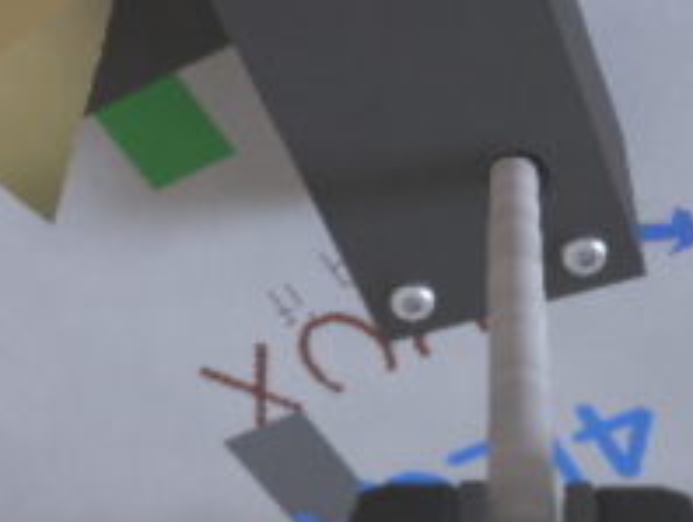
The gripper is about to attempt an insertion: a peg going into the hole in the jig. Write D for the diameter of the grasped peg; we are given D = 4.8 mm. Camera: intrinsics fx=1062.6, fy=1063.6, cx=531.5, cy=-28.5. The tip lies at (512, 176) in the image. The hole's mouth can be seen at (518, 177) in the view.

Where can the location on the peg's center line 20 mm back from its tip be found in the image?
(516, 316)
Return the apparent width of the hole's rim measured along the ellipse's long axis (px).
55
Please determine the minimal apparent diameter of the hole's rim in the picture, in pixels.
46
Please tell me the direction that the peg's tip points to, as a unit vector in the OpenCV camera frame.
[-0.03, -0.41, 0.91]
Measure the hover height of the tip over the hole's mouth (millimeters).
1.6
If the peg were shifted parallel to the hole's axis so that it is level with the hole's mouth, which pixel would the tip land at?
(513, 167)
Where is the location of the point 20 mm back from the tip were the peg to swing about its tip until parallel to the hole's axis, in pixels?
(512, 316)
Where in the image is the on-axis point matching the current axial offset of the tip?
(518, 186)
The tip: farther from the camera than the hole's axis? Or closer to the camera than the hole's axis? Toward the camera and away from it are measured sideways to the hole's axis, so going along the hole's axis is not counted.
closer
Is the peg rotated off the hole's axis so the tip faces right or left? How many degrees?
1.0 degrees left
